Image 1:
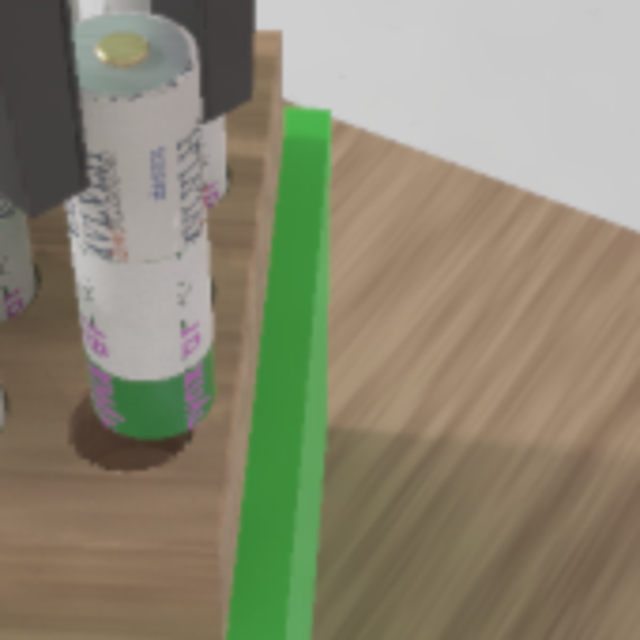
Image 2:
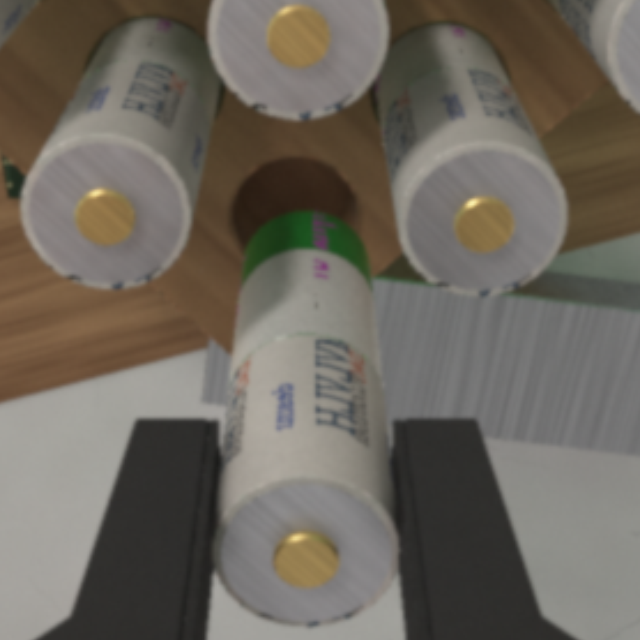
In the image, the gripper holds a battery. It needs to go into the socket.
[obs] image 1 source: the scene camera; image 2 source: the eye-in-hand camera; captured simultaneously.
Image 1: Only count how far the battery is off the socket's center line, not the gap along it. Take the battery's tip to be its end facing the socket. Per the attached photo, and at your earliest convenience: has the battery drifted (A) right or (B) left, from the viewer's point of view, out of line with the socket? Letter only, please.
A

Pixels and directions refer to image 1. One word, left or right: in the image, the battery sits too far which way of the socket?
right

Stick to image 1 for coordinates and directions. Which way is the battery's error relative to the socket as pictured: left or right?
Right

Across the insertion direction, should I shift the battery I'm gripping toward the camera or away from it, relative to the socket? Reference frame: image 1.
I should shift it away from the camera.
